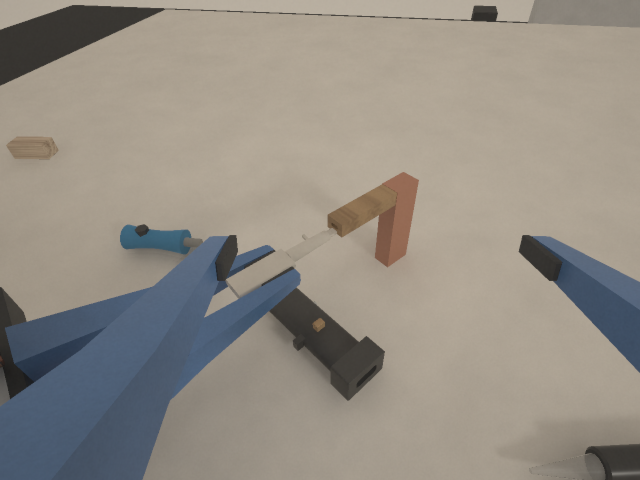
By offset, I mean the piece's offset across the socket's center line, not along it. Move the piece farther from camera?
No
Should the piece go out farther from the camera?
No
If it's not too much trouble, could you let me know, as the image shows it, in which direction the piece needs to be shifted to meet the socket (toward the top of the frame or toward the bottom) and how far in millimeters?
Toward the top of the frame, 2 mm
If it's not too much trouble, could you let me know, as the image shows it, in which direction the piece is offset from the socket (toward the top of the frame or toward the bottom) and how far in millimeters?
Toward the bottom of the frame, 2 mm
